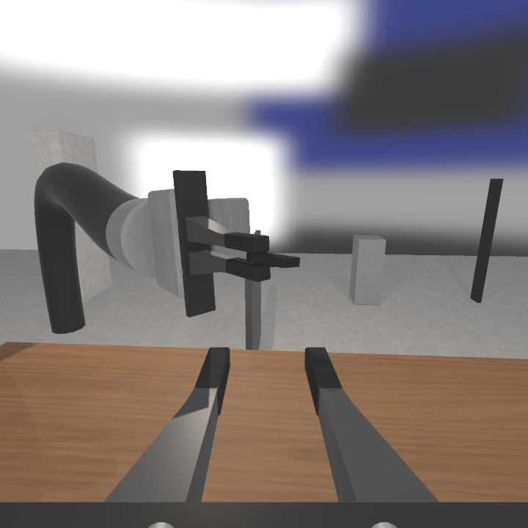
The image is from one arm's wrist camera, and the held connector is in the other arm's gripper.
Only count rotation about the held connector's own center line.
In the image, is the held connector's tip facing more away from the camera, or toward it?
Toward
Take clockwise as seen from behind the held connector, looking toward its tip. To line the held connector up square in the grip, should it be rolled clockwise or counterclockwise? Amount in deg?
7 deg clockwise
